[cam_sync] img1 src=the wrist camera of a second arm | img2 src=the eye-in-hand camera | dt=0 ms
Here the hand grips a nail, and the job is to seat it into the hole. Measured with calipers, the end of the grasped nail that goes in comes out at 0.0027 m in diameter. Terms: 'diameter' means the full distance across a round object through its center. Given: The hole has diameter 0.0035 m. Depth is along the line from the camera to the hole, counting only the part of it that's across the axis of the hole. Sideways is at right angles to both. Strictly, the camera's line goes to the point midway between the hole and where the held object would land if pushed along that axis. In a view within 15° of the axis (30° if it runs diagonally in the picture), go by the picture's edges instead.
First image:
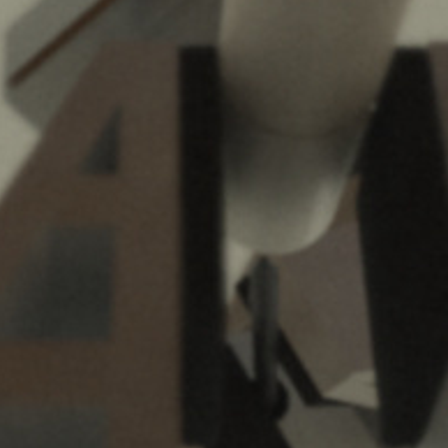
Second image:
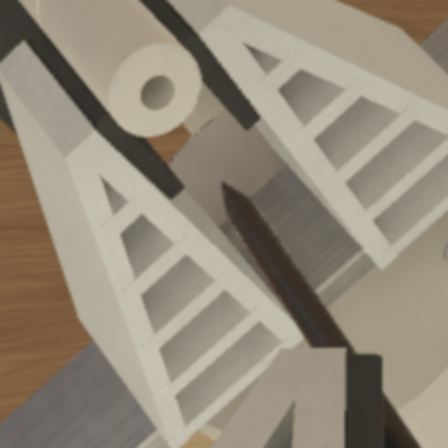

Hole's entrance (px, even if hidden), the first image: (270, 194)
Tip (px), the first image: (264, 257)
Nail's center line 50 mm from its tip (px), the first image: (265, 395)
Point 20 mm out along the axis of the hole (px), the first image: (250, 282)
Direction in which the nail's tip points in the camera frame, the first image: [-0.07, -0.42, -0.91]
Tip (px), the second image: (222, 183)
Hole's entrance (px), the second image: (157, 93)
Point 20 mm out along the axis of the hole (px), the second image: (256, 206)
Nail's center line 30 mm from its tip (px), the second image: (389, 434)
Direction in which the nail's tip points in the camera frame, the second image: [-0.42, -0.70, 0.58]
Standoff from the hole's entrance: 16.0 mm
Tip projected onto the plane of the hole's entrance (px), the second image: (145, 93)
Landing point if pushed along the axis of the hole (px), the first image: (282, 183)

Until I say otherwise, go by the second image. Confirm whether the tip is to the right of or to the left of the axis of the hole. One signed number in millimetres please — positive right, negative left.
-0.9

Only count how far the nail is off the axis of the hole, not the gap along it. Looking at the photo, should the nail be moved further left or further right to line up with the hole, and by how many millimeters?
Further right, 0.9 mm

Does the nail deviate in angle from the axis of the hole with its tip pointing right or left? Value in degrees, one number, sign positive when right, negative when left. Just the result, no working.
+4.9

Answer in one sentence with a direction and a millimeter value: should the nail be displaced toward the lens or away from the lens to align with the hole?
It should be displaced 0.8 mm away from the lens.

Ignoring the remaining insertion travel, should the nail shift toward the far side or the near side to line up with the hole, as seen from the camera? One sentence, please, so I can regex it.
It should shift toward the far side.

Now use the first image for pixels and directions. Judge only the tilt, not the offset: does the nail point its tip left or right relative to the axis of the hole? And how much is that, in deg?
Left, 4.7 degrees

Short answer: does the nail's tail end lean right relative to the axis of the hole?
Yes

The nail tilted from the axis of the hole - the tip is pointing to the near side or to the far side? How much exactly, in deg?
Near side, 1.4 degrees

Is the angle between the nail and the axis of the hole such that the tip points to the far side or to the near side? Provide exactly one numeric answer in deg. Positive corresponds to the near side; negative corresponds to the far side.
+1.4
